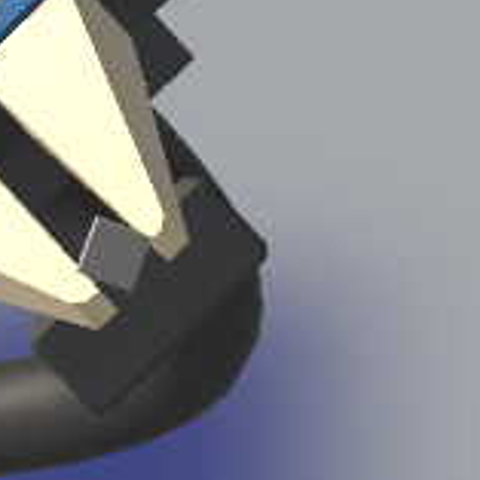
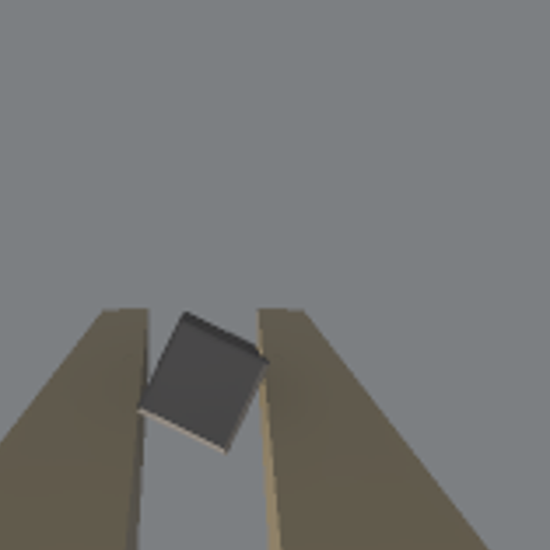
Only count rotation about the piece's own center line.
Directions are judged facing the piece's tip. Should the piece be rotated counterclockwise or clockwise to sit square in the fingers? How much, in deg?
25.8° clockwise
